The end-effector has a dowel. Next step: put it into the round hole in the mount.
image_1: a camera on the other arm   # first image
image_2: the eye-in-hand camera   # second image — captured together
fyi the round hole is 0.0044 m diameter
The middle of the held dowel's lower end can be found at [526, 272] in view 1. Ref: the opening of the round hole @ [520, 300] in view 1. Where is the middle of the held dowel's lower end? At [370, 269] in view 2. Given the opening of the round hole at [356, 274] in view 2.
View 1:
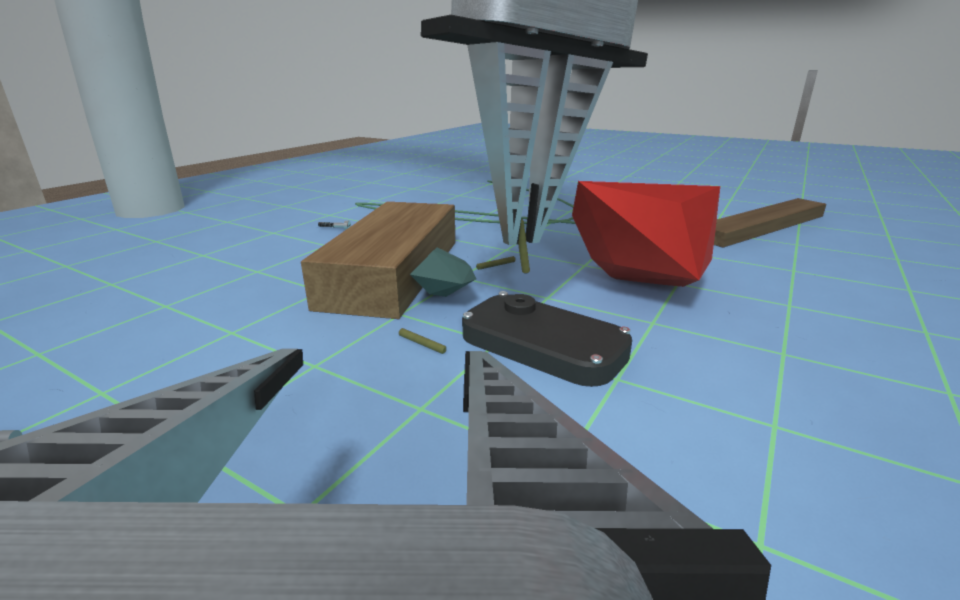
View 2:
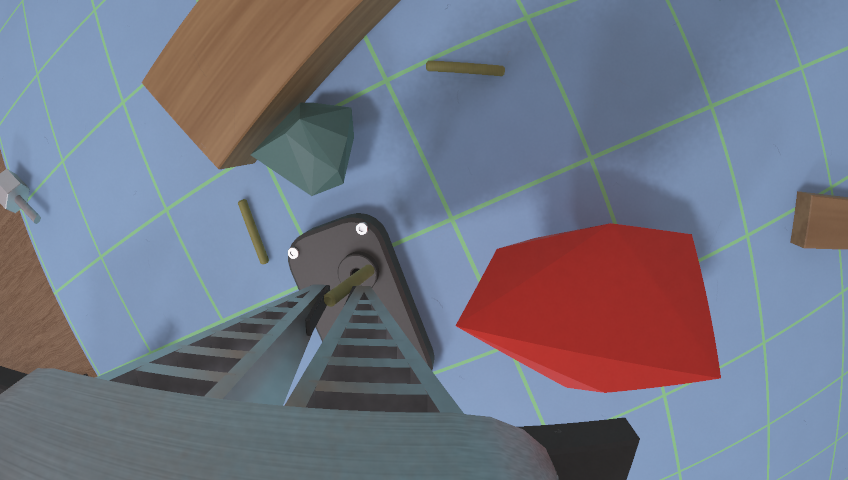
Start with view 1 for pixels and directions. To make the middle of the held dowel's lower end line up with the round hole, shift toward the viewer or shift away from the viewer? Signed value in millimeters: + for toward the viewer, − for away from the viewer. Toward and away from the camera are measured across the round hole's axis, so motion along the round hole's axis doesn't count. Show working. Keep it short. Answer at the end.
View 1: leading end at [526, 272], round hole at [520, 300]
View 2: leading end at [370, 269], round hole at [356, 274]
Let g be the gap along the axis, d the offset away from view 1's camera, and s the offset to the right in view 1
s ≈ 2.4 mm
In view 1 it looks 13.9 mm out along the axis: 0.9 g + 0.43 d = 13.9
In view 2 it looks -4.1 mm out along the axis: 0.39 g - 0.92 d = -4.1
Solving: g = 11.1 mm, d = 9.2 mm
Answer: 9.2
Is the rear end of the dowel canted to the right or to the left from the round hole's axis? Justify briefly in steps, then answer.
Leading end at [526, 272]
20 mm back along its center line: [521, 236]
If it were straight, that would be at [527, 233]
The difference has a component of 6.2 px to the left
At about 2.12 px/mm, that's 6.2 / 2.12 = 2.9 mm
Its rear end leans asin(2.9 / 20) = 8° that way, so its leading end points to the right
Answer: left
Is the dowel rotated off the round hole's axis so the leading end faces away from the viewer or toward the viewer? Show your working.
If it were straight, the dowel would be seen about 68° from end-on
It's seen about 59° from end-on
Its rear end leans 68 - 59 = 9° toward the viewer, so its leading end points away from the viewer
Answer: away
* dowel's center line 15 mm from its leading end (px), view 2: [349, 284]
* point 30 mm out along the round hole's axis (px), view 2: [333, 304]
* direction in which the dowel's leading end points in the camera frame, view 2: [0.31, -0.26, 0.92]
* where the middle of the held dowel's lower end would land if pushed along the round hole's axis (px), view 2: [376, 260]
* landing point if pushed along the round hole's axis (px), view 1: [525, 292]
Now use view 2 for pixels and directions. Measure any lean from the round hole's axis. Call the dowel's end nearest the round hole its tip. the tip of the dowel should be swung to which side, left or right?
left
